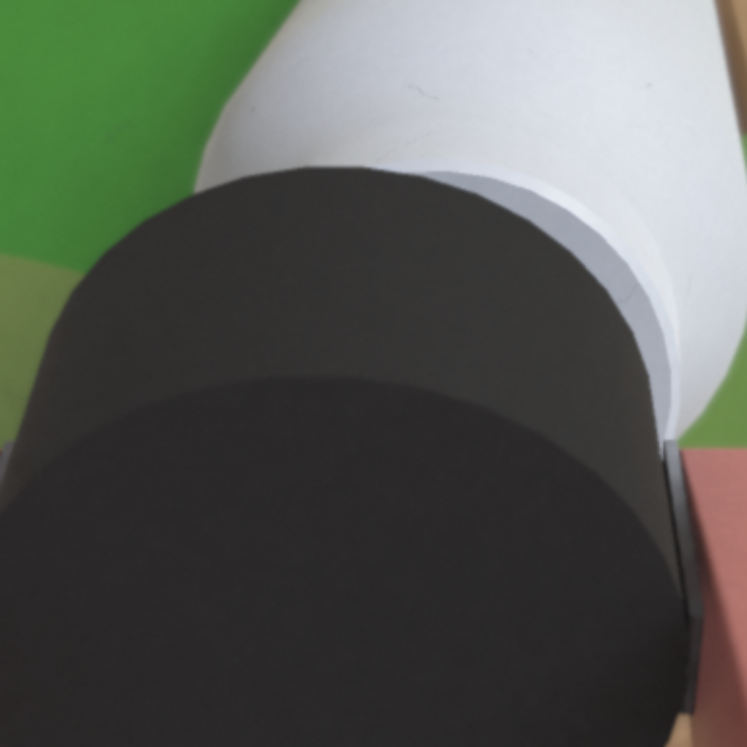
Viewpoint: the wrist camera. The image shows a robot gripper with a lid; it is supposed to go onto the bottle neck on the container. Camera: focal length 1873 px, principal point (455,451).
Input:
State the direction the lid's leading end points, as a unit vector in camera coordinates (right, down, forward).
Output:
[0.00, -0.59, 0.81]
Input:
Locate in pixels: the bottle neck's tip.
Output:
(440,392)
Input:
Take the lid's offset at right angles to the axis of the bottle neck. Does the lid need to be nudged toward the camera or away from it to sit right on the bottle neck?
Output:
Away from it
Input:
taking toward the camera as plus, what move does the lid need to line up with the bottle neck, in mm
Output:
-1.9 mm
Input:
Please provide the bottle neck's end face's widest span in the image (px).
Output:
457 px
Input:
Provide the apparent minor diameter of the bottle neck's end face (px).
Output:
414 px
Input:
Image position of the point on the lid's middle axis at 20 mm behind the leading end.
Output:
(327,673)
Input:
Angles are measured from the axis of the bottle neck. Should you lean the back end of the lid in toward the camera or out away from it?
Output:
toward
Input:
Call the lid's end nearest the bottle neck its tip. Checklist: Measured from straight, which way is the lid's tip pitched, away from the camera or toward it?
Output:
The tip is pitched 9° toward the camera.
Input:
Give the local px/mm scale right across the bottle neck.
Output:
15.2
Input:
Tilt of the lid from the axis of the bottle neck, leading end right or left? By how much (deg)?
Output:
Left, 7°
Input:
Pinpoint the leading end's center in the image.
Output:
(346,439)
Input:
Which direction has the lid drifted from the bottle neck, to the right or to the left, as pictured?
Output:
It has drifted to the left.
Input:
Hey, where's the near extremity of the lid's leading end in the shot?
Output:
(419,173)
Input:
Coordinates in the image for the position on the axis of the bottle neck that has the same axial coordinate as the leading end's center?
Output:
(419,487)
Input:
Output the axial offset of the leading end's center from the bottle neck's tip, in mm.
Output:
14.0 mm
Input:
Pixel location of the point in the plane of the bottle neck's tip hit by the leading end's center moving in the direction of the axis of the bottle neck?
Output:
(375,347)
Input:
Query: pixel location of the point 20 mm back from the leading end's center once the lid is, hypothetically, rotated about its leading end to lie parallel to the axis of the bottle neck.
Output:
(291,613)
